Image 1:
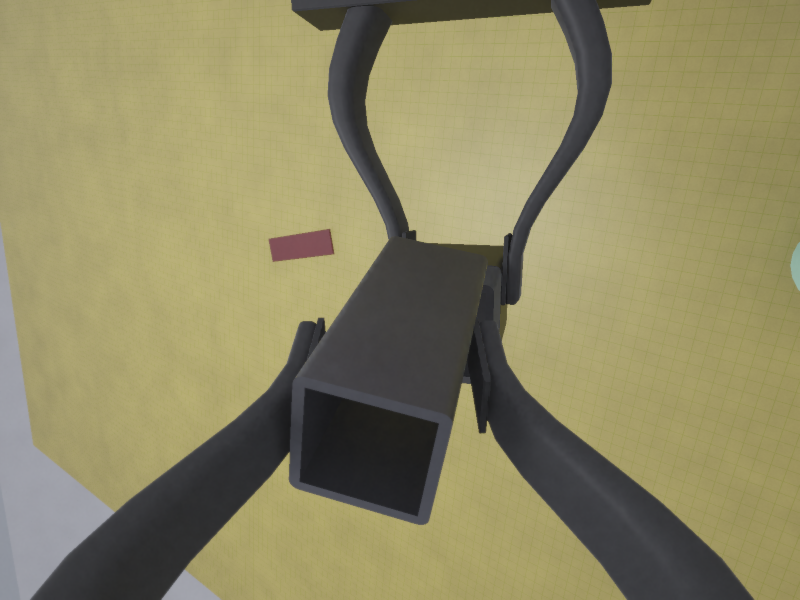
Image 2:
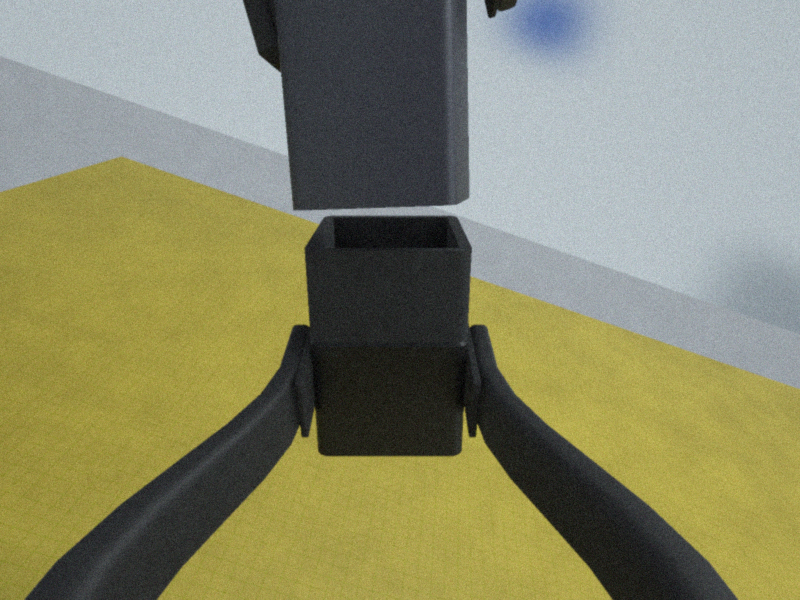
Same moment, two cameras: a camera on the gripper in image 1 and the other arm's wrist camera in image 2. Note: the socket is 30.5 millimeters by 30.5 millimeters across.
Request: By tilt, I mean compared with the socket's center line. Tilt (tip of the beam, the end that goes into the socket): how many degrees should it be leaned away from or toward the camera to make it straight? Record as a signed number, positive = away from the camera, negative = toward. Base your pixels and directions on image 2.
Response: 8°
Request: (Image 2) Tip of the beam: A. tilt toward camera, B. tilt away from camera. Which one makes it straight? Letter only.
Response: B
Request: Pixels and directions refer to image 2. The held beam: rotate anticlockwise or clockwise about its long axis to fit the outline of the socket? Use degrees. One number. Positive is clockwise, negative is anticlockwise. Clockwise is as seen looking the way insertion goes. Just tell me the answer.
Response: -12
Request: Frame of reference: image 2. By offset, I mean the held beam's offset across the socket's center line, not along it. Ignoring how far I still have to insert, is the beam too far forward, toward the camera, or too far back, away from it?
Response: It's too far forward.
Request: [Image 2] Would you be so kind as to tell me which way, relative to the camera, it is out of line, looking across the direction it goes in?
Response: Toward the camera
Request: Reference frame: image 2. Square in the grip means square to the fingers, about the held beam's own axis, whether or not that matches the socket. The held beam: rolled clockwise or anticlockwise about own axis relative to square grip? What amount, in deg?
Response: Clockwise, 8°
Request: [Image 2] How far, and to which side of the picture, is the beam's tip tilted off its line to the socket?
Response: 2° to the right
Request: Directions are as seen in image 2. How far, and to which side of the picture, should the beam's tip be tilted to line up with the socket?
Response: 2° to the left
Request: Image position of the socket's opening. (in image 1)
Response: x=439, y=333
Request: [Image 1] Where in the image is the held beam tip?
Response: x=430, y=290
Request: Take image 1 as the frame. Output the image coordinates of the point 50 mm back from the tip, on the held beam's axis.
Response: x=390, y=389
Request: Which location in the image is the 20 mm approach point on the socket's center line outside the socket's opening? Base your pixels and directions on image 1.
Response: x=424, y=359
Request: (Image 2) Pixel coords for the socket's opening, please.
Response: x=389, y=230
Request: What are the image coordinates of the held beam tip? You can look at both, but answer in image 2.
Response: x=389, y=203
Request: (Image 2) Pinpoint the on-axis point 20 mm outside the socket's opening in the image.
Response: x=388, y=144
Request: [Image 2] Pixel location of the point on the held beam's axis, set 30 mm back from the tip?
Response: x=381, y=41
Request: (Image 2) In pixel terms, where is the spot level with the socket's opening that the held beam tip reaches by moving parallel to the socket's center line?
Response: x=389, y=252
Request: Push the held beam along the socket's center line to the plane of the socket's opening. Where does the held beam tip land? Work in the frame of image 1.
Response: x=437, y=280
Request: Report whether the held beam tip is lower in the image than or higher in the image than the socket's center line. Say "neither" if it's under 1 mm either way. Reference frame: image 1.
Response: Higher
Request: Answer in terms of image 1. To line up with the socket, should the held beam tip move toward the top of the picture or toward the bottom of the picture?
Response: Down
